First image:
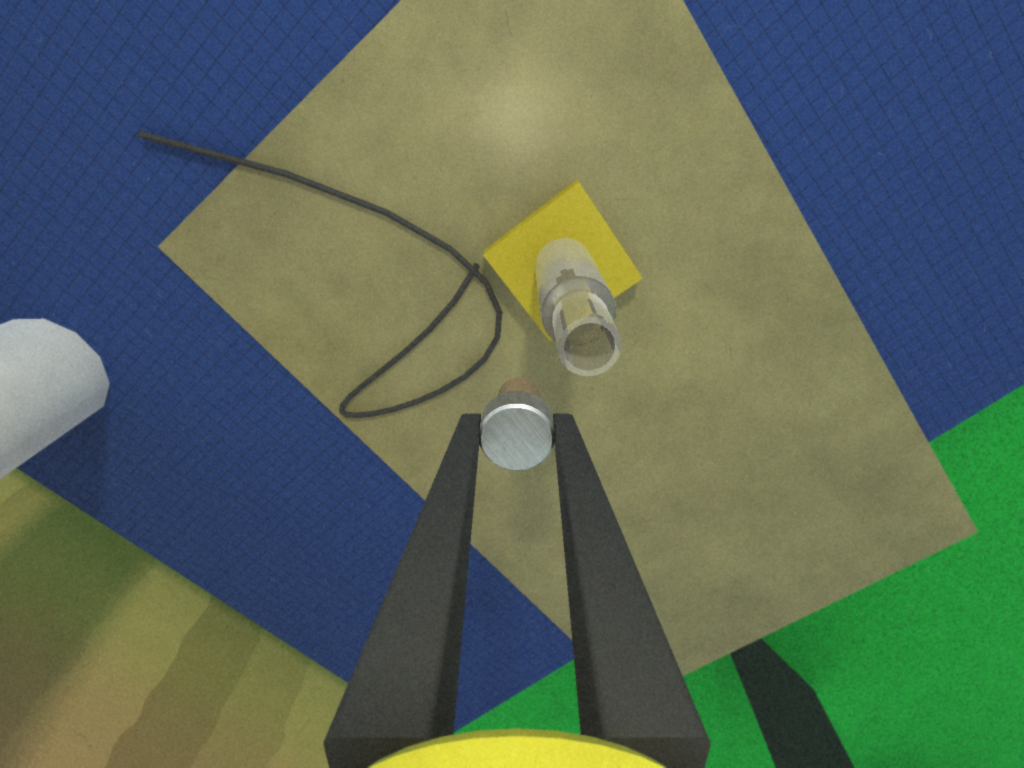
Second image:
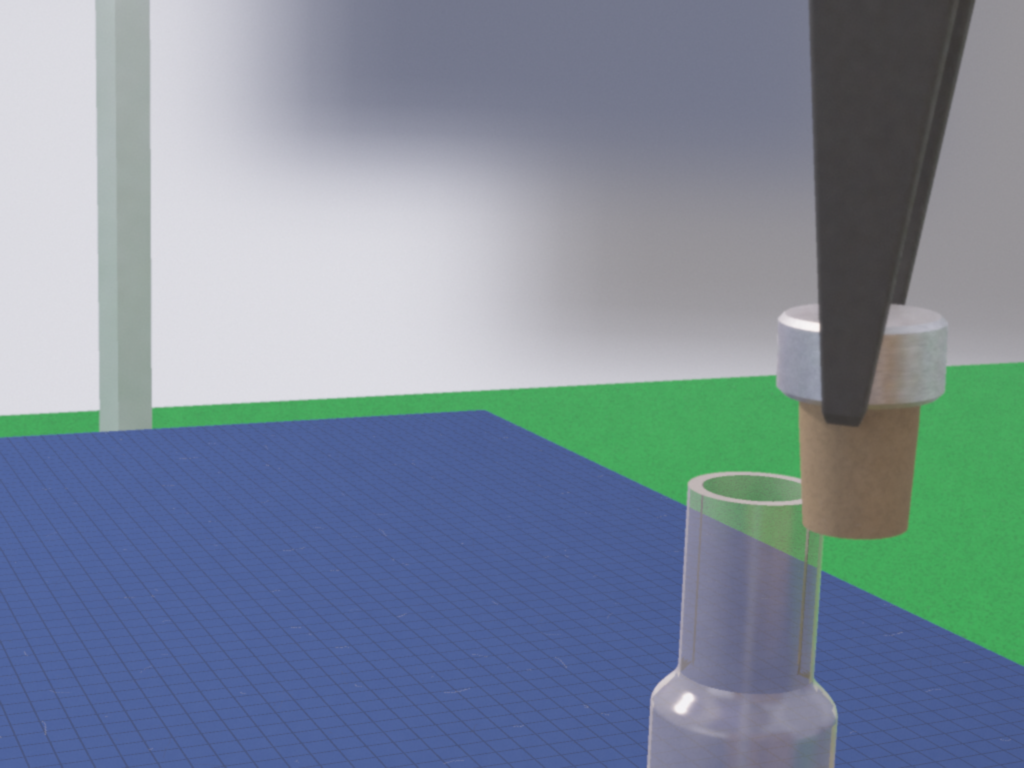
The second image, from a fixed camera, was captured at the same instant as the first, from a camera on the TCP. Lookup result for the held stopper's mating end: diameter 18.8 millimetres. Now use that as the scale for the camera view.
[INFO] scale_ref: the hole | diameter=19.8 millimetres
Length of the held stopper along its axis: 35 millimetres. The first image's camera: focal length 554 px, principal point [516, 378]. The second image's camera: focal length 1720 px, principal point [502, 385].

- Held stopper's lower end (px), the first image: [519, 397]
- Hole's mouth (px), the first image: [589, 347]
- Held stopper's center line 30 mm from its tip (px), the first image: [516, 433]
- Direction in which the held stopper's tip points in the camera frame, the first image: [0.03, -0.39, 0.92]
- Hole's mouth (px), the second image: [756, 488]
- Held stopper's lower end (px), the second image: [854, 524]
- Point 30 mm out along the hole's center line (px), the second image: [767, 323]
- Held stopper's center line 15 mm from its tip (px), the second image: [858, 434]
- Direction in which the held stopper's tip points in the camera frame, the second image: [0.01, 0.98, 0.20]
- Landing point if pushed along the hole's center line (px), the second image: [853, 538]
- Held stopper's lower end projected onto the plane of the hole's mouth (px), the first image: [518, 394]

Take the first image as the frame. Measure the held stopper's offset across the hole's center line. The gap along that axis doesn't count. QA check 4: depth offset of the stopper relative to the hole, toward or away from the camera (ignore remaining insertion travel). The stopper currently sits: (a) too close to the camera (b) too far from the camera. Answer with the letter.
b

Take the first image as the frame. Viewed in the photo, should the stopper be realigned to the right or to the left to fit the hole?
Right

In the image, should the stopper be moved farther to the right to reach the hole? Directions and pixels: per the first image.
Yes

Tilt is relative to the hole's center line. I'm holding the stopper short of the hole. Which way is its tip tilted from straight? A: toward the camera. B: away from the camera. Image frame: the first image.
B

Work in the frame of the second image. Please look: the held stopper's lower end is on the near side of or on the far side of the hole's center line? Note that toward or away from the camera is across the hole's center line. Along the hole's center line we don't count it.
Near side

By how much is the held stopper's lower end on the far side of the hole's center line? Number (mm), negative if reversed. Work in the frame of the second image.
-29.7
